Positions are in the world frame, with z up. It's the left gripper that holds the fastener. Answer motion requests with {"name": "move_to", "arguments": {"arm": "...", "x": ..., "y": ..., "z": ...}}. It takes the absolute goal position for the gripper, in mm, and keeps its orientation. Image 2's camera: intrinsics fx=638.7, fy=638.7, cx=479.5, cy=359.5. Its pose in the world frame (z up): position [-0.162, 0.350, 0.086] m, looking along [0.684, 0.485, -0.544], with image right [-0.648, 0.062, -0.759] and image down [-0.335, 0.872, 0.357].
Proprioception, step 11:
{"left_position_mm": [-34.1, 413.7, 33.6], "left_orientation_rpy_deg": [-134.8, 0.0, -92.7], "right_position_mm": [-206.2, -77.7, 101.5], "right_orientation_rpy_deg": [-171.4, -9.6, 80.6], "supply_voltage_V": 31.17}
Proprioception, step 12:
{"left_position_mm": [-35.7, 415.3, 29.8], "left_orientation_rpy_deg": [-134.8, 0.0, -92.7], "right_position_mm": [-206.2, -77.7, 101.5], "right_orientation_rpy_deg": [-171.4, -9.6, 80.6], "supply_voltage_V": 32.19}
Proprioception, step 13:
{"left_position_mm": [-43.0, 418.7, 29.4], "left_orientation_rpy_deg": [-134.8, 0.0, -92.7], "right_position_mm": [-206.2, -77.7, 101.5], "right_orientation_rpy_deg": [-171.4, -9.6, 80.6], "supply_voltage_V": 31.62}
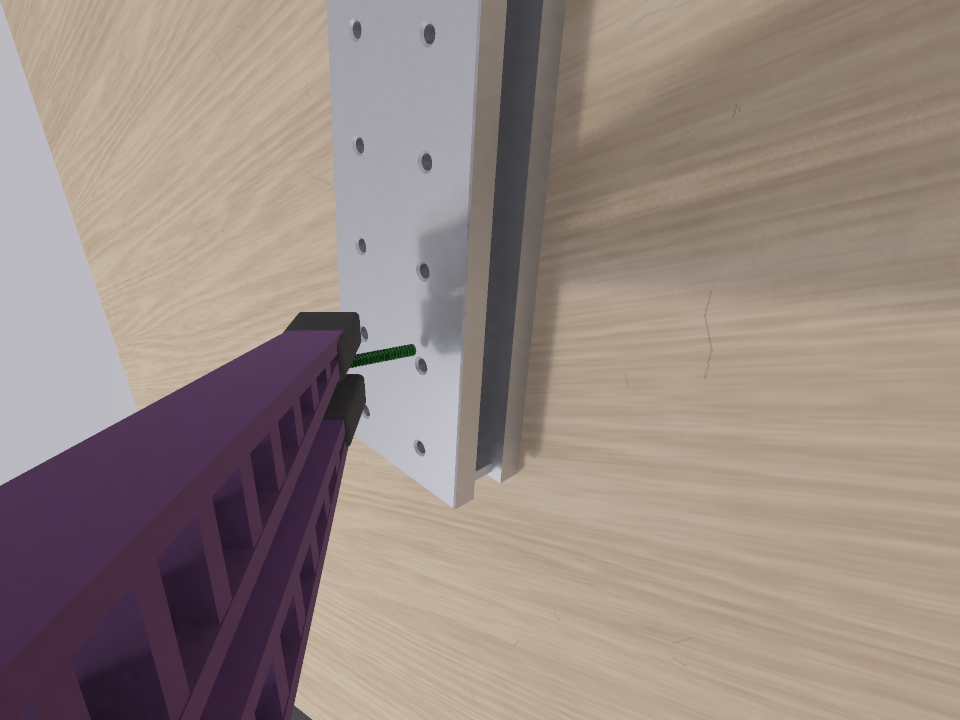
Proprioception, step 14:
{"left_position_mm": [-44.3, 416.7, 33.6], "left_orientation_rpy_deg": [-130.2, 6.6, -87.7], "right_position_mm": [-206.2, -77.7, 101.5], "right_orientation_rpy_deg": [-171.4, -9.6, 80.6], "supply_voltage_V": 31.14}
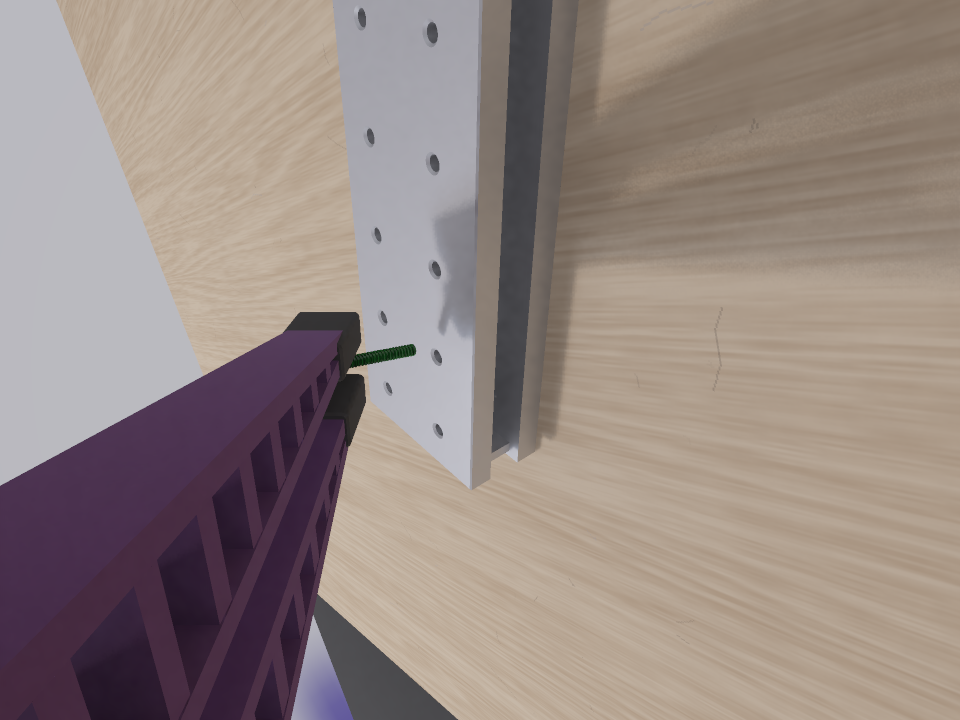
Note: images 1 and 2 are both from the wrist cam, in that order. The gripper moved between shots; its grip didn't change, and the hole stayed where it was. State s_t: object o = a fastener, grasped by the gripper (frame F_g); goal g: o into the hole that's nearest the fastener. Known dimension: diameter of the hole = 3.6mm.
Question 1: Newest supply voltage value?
31.14 V
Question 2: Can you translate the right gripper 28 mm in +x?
{"name": "move_to", "arguments": {"arm": "right", "x": -178.2, "y": -77.7, "z": 101.5}}
